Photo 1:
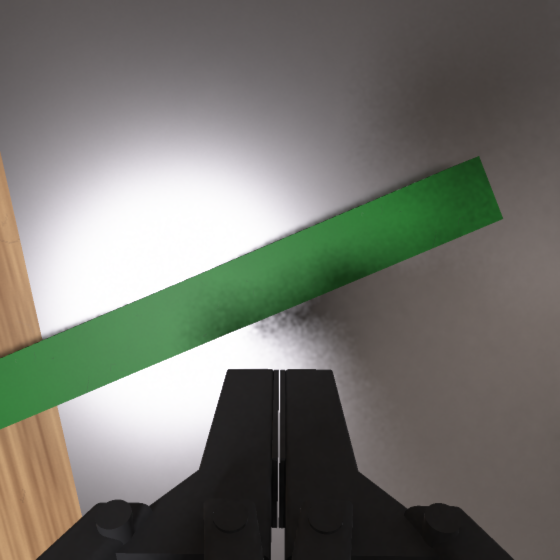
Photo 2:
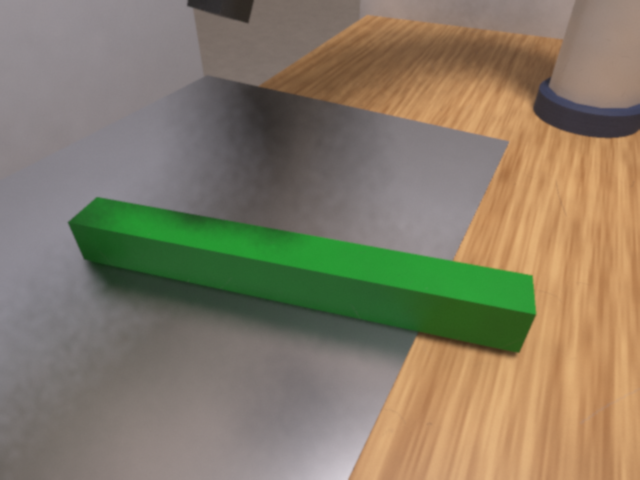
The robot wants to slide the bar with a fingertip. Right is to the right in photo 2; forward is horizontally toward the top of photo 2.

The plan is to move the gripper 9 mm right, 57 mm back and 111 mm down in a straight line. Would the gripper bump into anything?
No.
